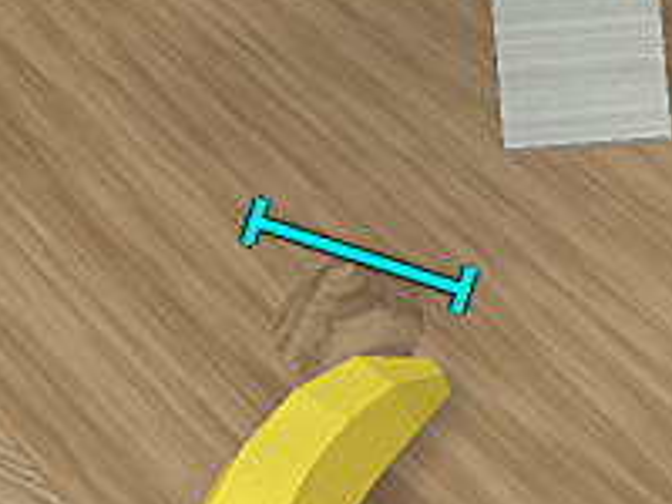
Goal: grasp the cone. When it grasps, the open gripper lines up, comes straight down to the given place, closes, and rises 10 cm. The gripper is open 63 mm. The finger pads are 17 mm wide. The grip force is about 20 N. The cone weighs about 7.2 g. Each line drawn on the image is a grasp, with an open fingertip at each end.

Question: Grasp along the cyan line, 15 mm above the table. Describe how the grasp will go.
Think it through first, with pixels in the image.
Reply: Open fingertips: [255, 221] and [463, 290]
Way in: clear.
The fingers overlap it by 8 mm from their tips.
They meet a corner or a slope.
That's too steep for friction to hold.
Answer: It slips out of the fingers as they lift.
